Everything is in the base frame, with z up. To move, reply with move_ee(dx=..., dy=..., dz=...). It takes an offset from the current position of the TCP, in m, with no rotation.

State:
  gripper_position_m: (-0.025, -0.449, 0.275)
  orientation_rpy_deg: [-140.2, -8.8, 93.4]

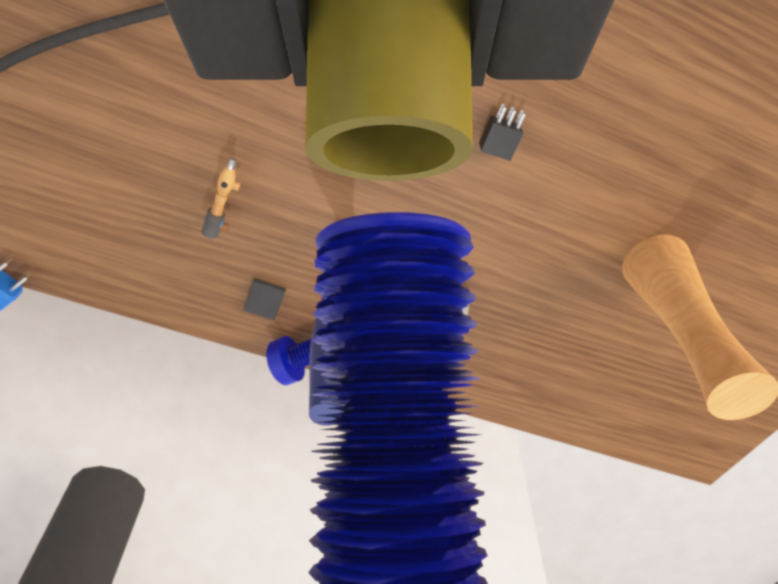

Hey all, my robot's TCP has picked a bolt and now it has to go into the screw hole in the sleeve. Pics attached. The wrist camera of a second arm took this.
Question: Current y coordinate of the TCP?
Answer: -0.449 m
